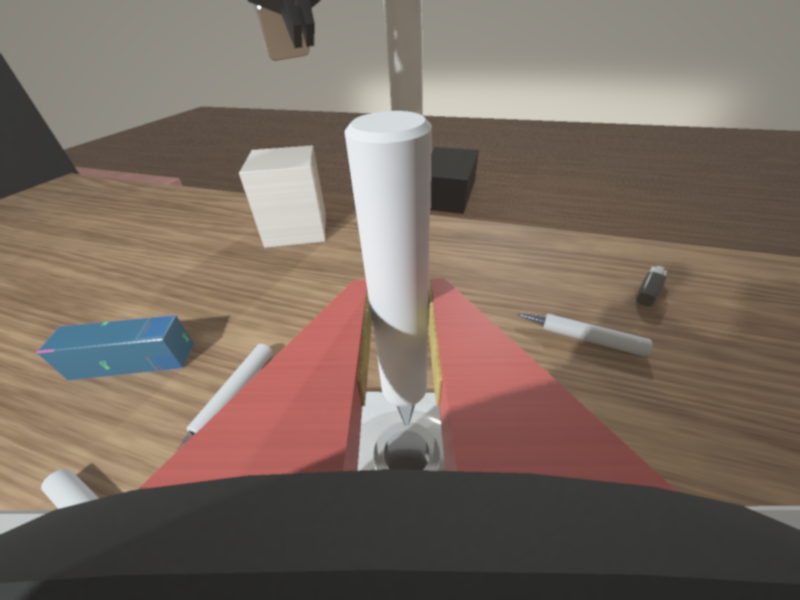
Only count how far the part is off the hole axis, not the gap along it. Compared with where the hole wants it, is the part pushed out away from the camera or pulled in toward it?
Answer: Pushed out
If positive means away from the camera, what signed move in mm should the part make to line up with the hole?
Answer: -6 mm
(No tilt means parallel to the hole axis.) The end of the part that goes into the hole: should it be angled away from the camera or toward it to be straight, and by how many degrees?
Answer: Toward the camera, 2°
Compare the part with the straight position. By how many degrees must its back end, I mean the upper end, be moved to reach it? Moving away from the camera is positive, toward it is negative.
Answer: +2°
